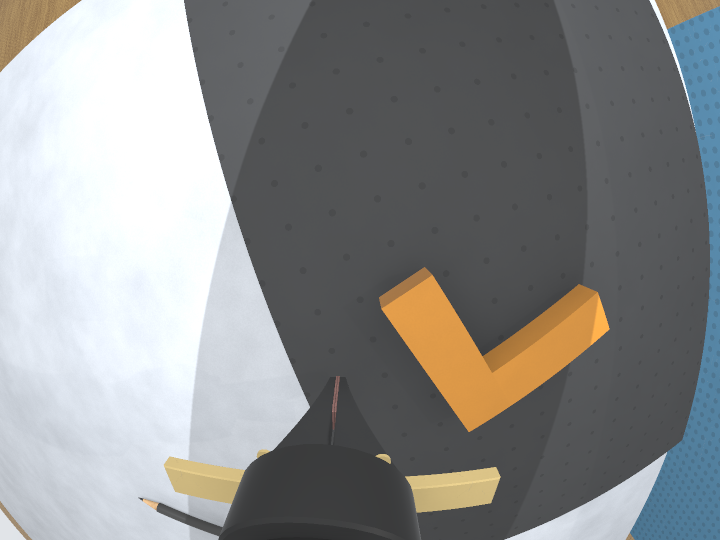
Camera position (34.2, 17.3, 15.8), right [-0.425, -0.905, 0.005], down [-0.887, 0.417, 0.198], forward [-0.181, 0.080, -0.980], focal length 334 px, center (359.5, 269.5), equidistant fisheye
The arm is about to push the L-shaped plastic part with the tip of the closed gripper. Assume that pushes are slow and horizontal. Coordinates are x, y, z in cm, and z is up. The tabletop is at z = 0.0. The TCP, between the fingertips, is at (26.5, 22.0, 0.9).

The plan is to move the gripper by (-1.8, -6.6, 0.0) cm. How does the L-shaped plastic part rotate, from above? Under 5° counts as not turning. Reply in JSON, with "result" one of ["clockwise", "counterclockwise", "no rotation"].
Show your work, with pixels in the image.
The push goes from (338, 384) to (468, 361).
In the image, it goes mostly right.
The center of mass is at (497, 351).
The push's line passes through the center of mass.
Pushing right, through the center of mass, slides it with almost no turn.
Answer: {"result": "no rotation"}

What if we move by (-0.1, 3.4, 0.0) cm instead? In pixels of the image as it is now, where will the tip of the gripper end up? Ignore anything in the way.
(283, 406)
